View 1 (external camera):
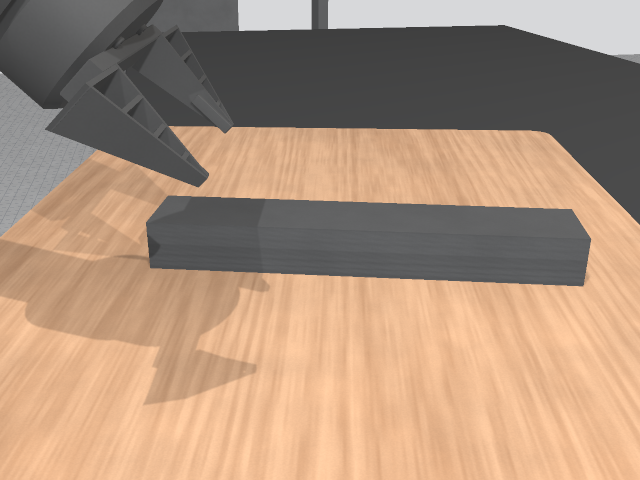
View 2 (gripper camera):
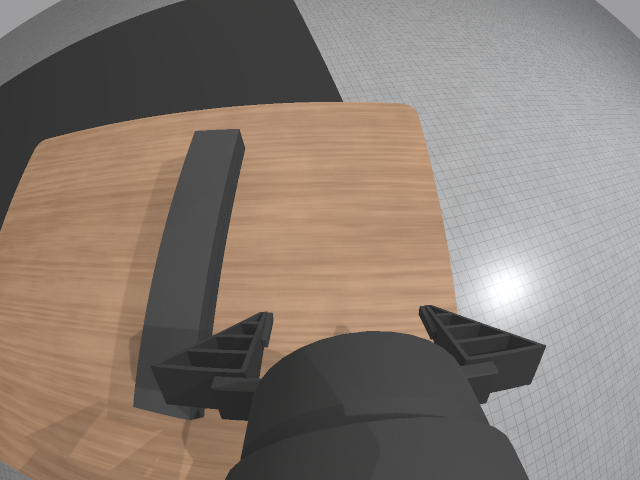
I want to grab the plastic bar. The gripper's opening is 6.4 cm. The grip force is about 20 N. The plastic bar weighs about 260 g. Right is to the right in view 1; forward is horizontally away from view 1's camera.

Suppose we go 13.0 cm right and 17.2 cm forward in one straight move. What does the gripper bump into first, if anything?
Nothing
